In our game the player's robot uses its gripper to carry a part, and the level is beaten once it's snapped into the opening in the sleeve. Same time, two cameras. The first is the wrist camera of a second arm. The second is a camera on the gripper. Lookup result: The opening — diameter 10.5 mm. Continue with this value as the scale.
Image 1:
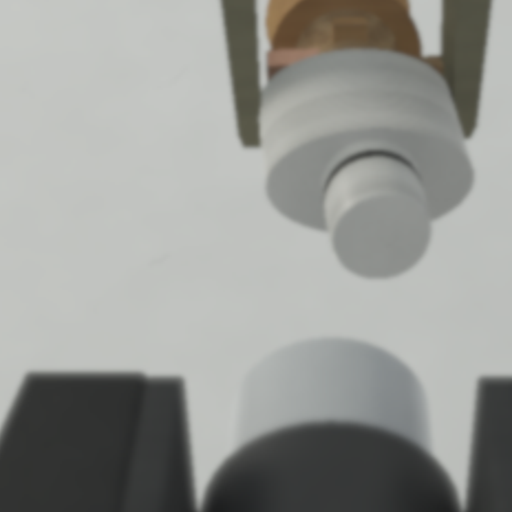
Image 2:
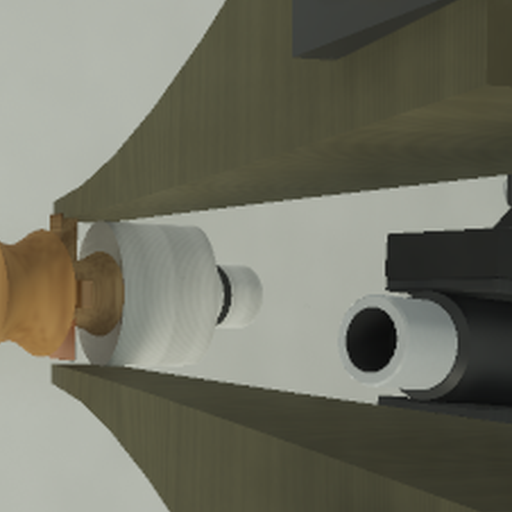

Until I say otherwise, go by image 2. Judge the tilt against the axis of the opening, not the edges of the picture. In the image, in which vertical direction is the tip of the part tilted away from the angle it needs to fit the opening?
Up

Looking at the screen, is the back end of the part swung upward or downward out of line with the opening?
downward

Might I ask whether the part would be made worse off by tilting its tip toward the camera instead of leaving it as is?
No

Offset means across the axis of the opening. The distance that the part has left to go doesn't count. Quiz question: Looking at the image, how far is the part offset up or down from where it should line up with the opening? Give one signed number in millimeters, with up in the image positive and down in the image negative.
+4.5 mm

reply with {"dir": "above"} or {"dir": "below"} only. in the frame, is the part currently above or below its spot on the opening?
{"dir": "above"}
